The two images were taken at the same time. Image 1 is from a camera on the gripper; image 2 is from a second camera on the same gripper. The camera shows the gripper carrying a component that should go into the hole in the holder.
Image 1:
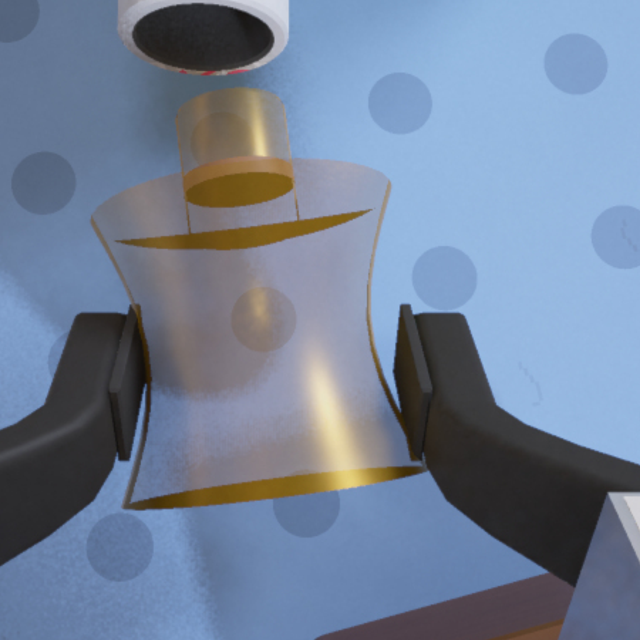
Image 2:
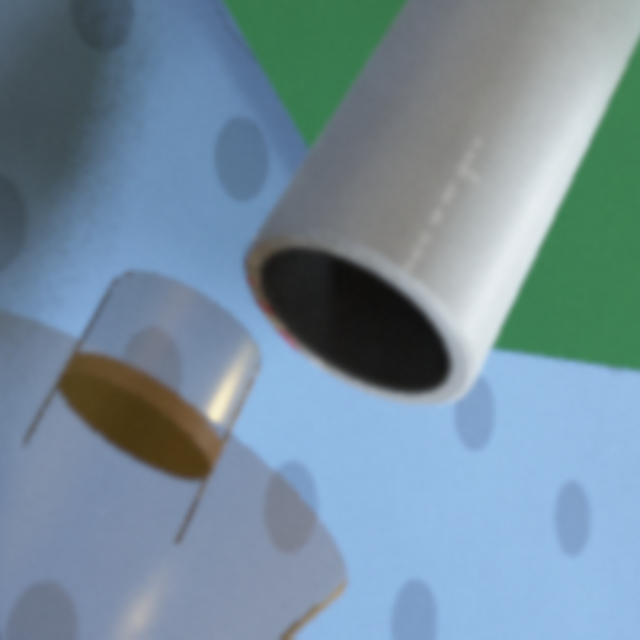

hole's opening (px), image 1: (203, 40)
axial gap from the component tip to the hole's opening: 0.9 mm
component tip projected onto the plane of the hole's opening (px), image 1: (229, 103)
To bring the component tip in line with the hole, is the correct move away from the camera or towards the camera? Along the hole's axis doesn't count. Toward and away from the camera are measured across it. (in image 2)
towards
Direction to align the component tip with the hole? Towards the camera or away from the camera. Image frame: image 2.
towards
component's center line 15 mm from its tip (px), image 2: (103, 482)
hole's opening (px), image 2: (350, 321)
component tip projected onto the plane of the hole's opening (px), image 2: (191, 313)
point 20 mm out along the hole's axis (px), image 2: (222, 549)
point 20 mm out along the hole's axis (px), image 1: (202, 232)
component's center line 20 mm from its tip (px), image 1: (249, 271)
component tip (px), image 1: (229, 110)
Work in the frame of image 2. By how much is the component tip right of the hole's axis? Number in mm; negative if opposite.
-10.0
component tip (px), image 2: (186, 320)
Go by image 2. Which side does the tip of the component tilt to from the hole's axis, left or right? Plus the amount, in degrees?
5 deg left
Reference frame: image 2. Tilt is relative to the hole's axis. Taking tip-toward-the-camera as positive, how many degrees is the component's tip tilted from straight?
5 degrees
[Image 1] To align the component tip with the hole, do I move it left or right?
left
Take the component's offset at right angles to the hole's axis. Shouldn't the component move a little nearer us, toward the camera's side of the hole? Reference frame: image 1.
Yes
